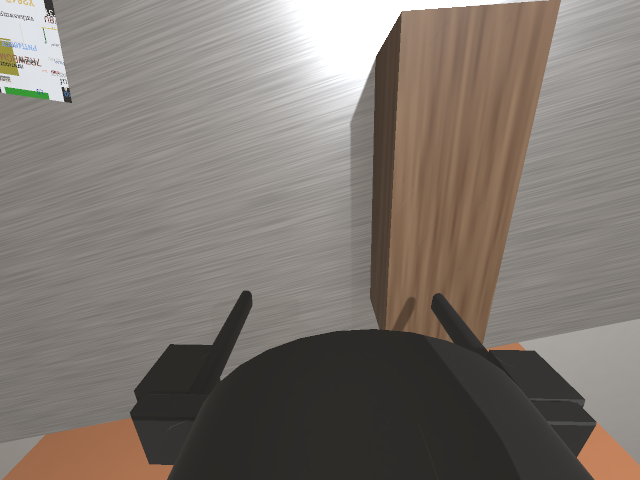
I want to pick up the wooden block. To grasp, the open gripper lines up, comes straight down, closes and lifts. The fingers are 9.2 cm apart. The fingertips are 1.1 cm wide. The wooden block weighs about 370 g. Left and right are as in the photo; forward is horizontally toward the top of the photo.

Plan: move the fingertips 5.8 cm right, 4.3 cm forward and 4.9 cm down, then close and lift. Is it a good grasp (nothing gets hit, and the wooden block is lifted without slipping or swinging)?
Yes.

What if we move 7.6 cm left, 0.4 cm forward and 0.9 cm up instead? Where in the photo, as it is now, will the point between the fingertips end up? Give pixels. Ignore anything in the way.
(185, 301)

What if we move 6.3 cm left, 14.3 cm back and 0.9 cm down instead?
(252, 452)

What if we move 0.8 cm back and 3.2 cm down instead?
(337, 282)

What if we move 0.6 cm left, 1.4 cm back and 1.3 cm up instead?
(329, 339)
